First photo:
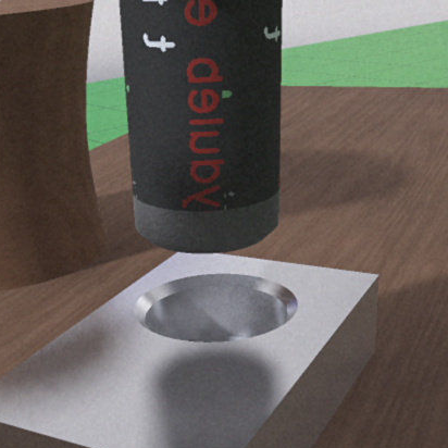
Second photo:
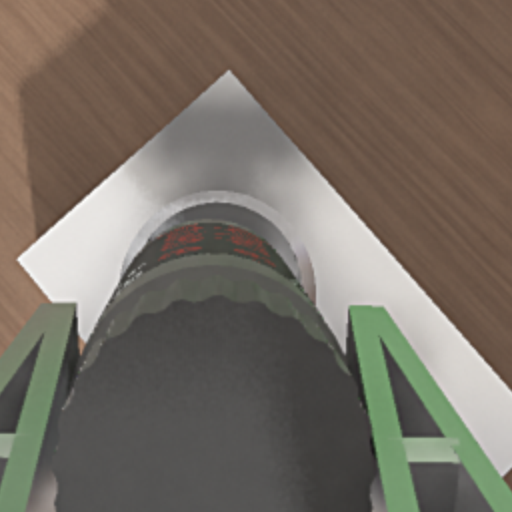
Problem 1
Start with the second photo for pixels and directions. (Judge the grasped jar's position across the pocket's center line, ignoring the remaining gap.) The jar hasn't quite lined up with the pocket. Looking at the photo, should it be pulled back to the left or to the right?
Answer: It should be pulled back to the right.

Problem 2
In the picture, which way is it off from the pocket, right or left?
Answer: left

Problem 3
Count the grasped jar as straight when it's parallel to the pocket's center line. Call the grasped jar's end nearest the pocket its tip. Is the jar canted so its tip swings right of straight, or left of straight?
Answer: Left
